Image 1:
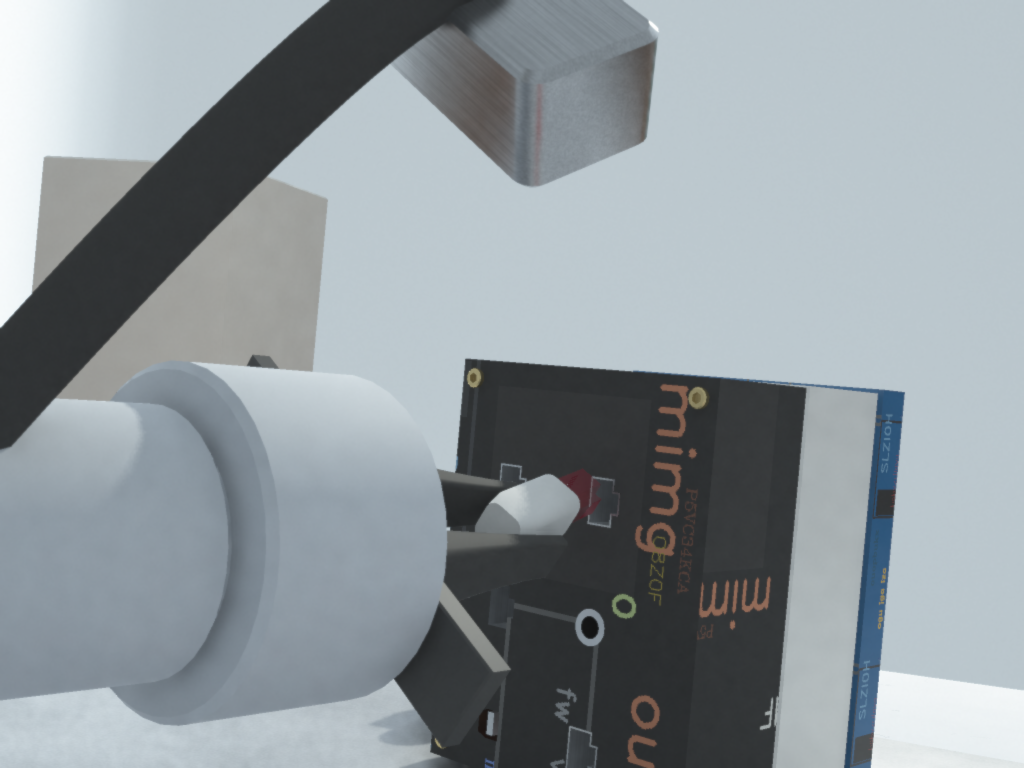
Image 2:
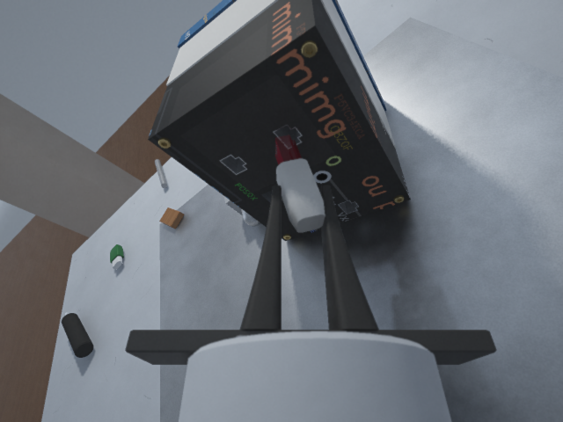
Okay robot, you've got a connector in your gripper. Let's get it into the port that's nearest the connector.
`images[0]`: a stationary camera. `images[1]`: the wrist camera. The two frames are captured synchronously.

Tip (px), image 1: (581, 492)
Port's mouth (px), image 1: (601, 501)
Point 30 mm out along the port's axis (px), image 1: (527, 502)
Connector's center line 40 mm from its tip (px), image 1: (501, 527)
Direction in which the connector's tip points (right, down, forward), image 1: [0.52, -0.14, 0.84]
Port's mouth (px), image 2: (287, 137)
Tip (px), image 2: (282, 145)
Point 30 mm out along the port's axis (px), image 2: (288, 187)
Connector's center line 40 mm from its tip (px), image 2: (309, 219)
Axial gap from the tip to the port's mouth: 0.66 cm
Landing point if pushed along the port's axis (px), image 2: (282, 135)
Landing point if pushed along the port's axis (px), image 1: (597, 492)

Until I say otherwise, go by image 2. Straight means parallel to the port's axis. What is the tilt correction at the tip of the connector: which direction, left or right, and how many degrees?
Right, 15°

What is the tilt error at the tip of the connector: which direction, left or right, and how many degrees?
Left, 15°

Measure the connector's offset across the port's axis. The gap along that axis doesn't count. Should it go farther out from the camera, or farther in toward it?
Farther out from the camera, 1.0 mm.

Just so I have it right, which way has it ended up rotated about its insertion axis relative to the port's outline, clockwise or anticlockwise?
Clockwise

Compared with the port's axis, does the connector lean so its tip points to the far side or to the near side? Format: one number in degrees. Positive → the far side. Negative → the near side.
-3

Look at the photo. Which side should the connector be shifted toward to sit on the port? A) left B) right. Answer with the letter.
B

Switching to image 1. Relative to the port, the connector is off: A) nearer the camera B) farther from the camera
B

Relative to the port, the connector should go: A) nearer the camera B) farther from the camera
A
